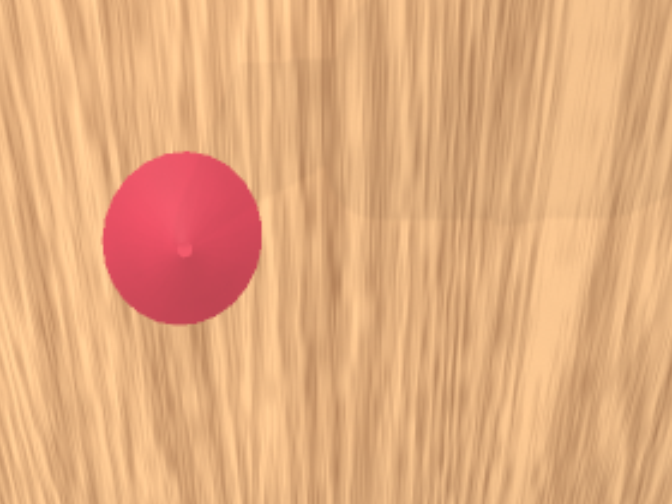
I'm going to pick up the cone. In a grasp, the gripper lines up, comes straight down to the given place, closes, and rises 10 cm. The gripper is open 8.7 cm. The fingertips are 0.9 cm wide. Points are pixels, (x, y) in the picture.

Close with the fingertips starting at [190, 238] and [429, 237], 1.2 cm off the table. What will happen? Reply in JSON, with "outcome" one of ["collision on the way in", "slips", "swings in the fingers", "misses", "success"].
{"outcome": "collision on the way in"}
